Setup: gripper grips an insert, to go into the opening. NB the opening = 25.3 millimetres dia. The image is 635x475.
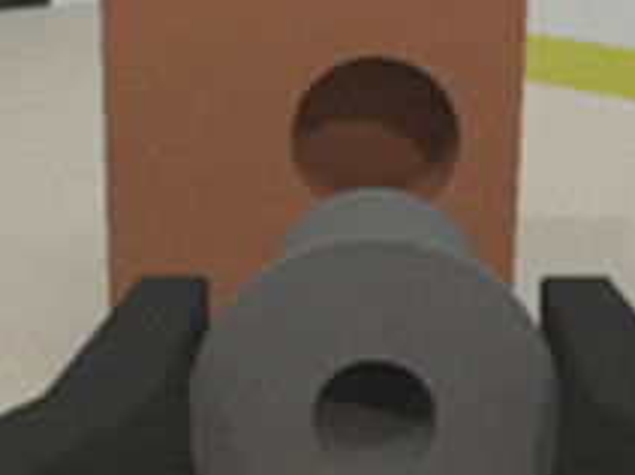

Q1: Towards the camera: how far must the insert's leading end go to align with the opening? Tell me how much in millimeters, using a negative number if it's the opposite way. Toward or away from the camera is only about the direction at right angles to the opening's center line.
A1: +7.5
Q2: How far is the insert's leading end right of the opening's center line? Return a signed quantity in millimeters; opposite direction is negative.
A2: -0.2
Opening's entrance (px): (375, 140)
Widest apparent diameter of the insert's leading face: 209 px
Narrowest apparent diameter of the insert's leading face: 198 px
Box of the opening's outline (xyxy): [290, 56, 460, 221]
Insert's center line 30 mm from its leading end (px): (374, 407)
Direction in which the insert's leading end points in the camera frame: [0.00, -0.17, 0.98]
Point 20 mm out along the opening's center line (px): (375, 178)
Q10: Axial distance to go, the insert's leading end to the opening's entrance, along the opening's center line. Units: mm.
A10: Hard to tell from nearly end-on: probably 31 to 48 mm. A look from the side would help.
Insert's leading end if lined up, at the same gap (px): (375, 226)
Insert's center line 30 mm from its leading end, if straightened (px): (374, 416)
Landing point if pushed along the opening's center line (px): (374, 188)
